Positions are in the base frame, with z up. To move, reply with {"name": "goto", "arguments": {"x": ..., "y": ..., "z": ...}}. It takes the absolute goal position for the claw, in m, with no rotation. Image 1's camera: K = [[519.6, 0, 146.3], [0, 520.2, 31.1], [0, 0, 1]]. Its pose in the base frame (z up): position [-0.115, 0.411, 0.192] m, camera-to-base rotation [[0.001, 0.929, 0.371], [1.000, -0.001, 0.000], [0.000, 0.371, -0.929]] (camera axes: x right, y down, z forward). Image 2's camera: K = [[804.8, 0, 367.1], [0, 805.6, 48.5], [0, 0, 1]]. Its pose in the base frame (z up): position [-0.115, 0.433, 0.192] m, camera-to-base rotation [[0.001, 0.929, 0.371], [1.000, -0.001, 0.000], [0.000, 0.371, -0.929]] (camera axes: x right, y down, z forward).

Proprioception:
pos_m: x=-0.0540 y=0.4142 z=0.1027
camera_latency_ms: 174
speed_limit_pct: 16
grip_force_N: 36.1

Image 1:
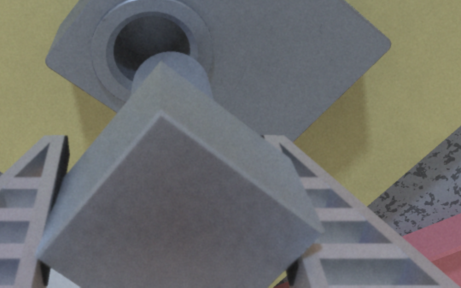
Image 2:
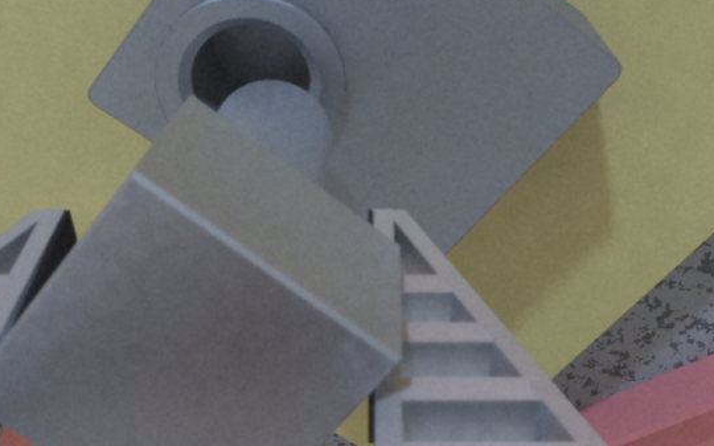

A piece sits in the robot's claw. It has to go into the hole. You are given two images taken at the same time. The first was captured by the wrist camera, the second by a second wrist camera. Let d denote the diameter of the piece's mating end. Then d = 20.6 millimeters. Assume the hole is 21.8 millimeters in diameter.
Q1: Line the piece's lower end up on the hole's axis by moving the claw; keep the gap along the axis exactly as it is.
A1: {"name": "goto", "arguments": {"x": -0.0598, "y": 0.4092, "z": 0.1027}}
